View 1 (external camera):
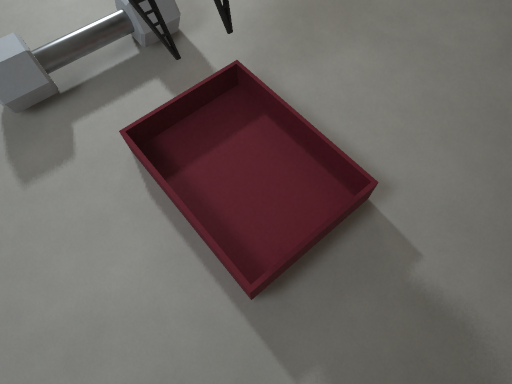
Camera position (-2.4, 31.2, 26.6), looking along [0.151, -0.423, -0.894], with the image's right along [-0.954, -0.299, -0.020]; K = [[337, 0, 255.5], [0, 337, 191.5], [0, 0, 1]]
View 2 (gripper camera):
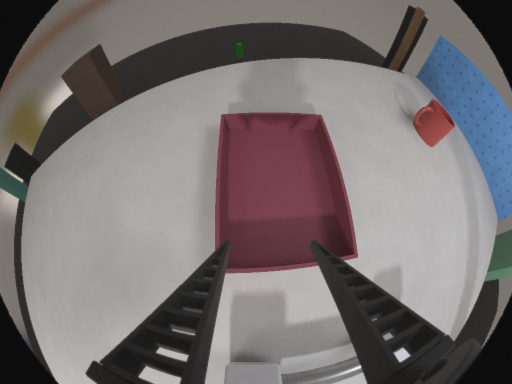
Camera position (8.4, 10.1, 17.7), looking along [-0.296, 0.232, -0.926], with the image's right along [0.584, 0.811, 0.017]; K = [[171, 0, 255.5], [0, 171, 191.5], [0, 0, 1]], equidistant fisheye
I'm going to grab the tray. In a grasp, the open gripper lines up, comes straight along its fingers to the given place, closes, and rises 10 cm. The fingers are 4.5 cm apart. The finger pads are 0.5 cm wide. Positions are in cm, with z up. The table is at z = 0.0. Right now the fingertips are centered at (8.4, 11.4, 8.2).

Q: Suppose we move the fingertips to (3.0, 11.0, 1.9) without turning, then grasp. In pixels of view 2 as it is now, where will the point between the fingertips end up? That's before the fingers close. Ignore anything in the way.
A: (228, 206)

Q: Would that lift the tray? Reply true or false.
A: true
